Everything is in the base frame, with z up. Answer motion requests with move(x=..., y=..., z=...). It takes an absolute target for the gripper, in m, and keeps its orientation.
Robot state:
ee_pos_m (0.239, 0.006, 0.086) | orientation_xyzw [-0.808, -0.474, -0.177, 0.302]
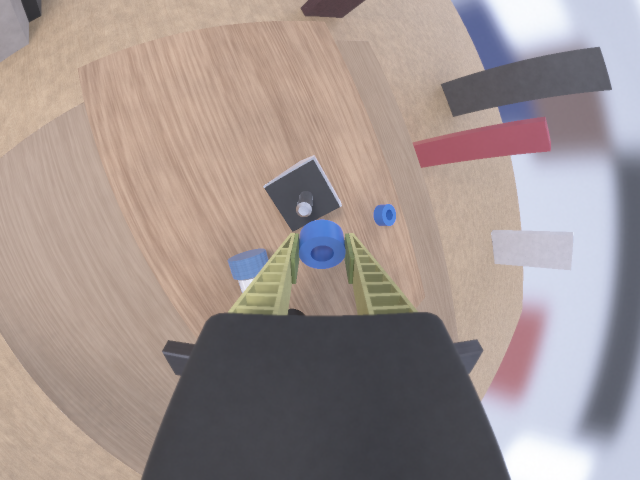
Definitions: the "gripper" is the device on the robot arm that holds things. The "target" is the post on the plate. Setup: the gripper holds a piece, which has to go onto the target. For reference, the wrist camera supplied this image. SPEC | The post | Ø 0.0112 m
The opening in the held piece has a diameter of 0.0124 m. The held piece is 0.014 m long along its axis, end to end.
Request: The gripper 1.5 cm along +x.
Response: move(x=0.254, y=0.006, z=0.086)
